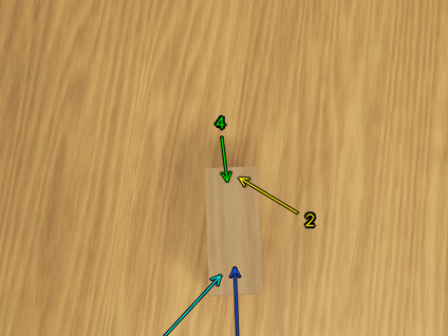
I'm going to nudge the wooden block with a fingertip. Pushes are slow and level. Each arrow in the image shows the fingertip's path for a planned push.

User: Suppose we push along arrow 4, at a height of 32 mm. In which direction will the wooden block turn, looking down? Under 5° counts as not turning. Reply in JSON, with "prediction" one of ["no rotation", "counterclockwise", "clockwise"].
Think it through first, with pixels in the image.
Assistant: The push goes from (221, 137) to (227, 181).
In the image, it goes mostly down.
The center of mass is at (233, 234).
The push's line passes through the center of mass.
Pushing down, through the center of mass, slides it with almost no turn.
Answer: {"prediction": "no rotation"}
